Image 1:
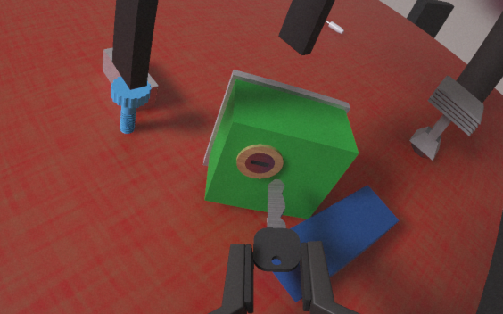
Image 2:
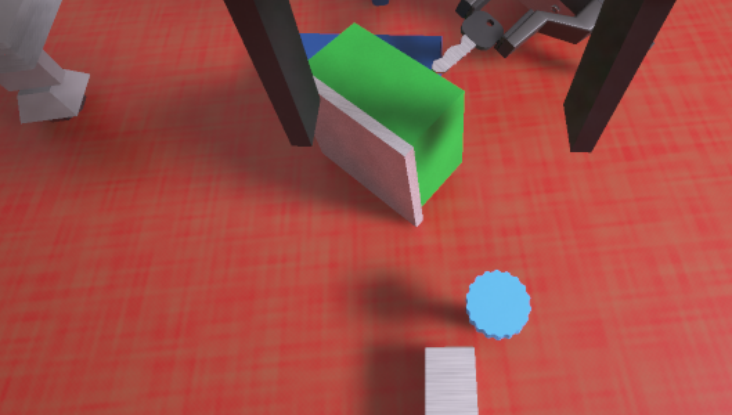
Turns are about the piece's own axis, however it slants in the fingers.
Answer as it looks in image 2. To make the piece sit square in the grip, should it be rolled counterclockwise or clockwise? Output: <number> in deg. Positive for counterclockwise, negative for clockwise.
-5
